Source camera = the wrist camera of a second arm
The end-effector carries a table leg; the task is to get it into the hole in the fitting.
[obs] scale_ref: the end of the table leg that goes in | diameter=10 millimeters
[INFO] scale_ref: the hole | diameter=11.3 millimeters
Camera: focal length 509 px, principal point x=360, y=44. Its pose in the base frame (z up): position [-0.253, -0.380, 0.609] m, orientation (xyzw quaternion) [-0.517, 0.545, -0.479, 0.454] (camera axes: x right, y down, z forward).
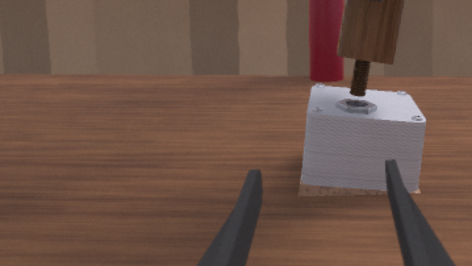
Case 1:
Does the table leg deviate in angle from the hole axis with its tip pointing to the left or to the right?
left
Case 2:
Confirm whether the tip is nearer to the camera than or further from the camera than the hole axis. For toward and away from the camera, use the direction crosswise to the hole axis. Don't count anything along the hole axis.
further
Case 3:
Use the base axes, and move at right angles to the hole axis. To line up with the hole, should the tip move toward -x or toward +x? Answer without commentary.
-x
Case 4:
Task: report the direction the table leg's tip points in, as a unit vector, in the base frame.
[0.04, 0.16, -0.99]
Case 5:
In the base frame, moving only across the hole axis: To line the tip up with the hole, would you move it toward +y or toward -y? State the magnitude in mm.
+y, 0.5 mm
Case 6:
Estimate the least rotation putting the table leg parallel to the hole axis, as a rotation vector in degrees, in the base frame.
[-4, 2, 0]
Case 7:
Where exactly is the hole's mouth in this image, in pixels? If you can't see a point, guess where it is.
x=356, y=103
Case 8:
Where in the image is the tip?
x=357, y=94
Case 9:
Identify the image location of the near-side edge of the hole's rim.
x=356, y=105
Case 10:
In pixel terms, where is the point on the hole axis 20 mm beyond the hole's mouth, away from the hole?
x=360, y=69
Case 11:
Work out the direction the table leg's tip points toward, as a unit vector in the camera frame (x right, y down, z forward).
[-0.17, 0.97, 0.16]
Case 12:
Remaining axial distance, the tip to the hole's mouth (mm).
3.0 mm
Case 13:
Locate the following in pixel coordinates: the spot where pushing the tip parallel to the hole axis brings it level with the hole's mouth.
x=356, y=99
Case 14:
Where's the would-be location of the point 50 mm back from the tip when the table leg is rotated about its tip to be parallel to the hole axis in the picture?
x=365, y=10
